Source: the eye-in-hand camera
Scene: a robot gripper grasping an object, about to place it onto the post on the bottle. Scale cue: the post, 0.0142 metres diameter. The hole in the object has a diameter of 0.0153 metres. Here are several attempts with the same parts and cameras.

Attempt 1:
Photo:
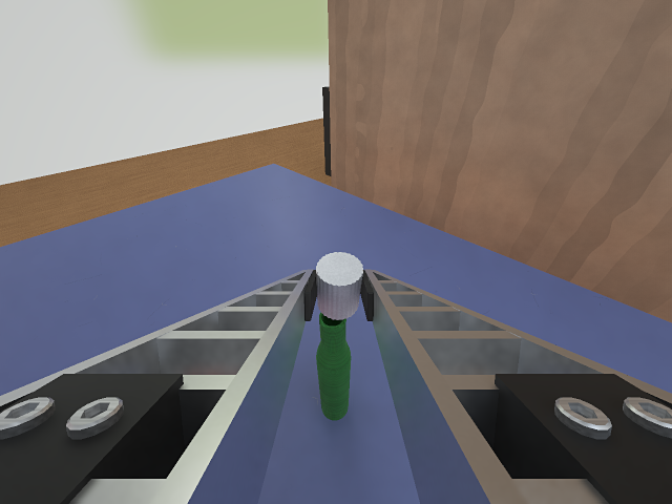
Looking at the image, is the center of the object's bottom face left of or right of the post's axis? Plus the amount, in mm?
2.9 mm right

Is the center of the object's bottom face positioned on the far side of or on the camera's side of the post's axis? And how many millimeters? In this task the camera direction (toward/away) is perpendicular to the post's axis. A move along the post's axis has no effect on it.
0.8 mm to the far side

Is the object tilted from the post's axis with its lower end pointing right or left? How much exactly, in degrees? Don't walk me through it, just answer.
2 deg left
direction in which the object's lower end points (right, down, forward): [-0.03, 0.75, 0.66]

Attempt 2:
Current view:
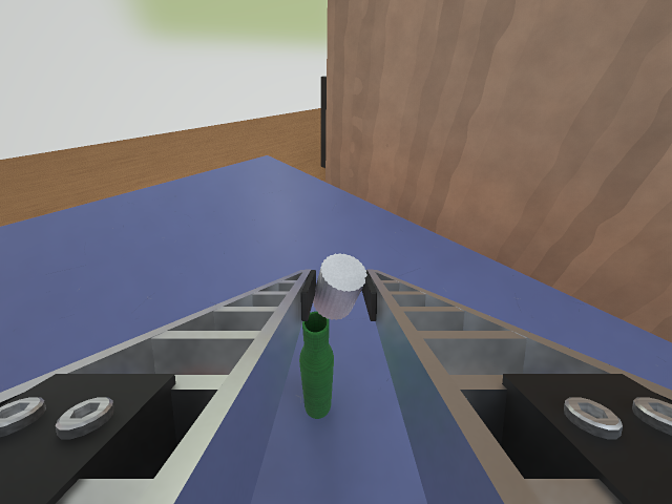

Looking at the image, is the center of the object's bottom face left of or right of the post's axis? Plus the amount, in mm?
8.6 mm right

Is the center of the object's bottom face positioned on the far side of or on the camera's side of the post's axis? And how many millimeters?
2.9 mm to the far side

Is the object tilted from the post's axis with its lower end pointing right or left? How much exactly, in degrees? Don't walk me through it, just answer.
10 deg left
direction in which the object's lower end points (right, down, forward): [-0.22, 0.67, 0.71]

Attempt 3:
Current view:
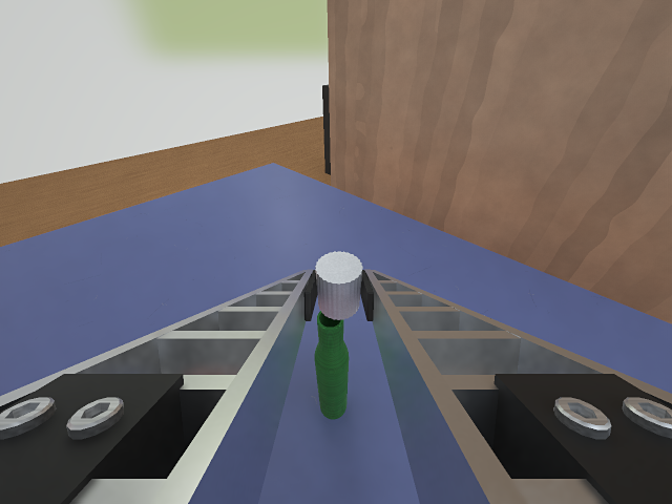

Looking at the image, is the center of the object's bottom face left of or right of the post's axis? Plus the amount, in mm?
4.5 mm right

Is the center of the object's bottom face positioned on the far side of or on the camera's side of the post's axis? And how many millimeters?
0.3 mm to the camera's side

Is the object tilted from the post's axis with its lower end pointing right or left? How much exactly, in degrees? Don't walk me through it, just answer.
0 deg
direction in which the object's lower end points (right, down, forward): [0.00, 0.78, 0.63]

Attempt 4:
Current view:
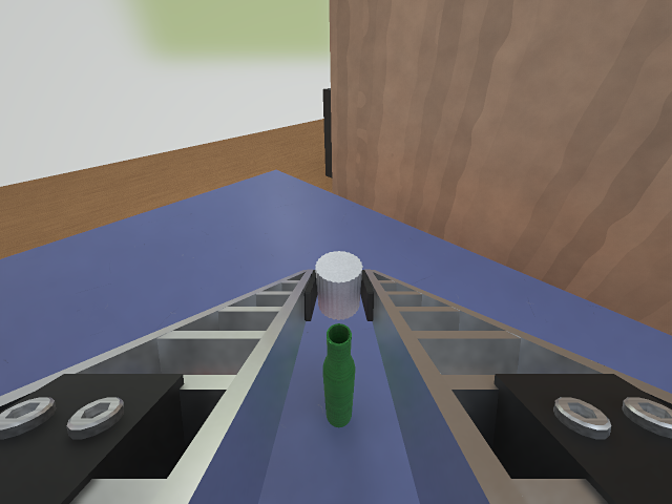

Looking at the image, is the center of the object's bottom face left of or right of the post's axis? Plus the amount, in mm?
0.0 mm

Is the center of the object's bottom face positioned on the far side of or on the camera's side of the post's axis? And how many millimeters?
0.0 mm

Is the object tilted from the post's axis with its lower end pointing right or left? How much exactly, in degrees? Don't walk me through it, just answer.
0 deg
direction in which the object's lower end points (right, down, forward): [0.00, 0.79, 0.61]

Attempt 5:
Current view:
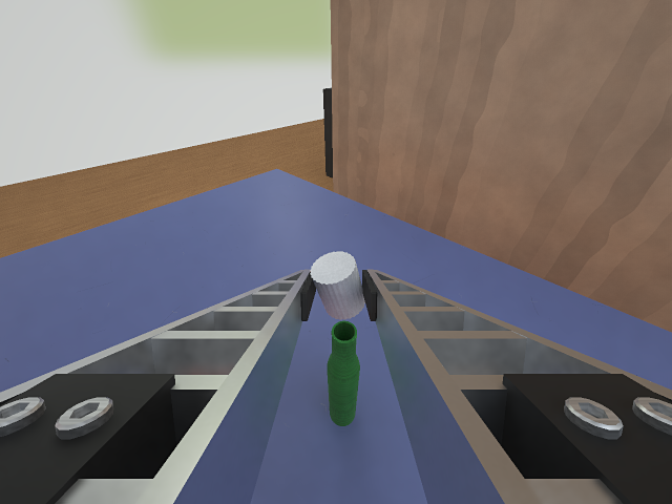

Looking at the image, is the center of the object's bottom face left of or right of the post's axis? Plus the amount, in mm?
0.1 mm right

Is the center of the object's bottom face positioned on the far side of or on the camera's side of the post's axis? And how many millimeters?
0.0 mm

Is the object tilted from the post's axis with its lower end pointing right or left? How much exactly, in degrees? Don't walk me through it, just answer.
14 deg right
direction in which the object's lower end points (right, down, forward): [0.23, 0.76, 0.60]

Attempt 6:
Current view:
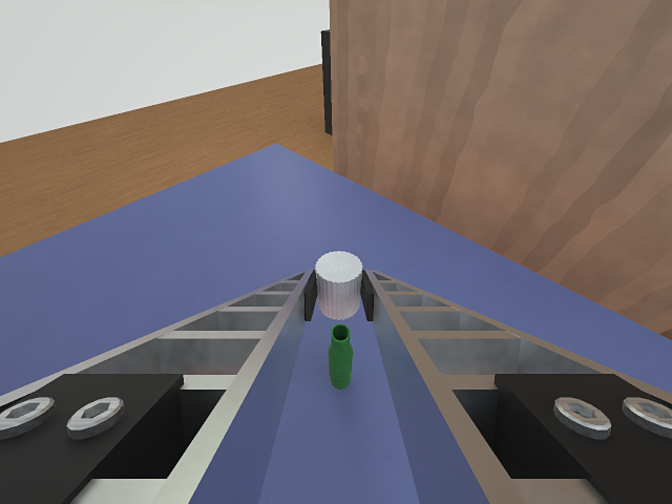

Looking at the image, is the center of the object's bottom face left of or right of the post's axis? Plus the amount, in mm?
1.0 mm left

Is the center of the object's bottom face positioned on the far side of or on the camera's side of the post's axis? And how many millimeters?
14.5 mm to the camera's side

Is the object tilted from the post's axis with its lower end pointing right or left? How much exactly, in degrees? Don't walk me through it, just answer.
0 deg
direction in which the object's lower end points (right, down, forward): [0.00, 0.79, 0.61]
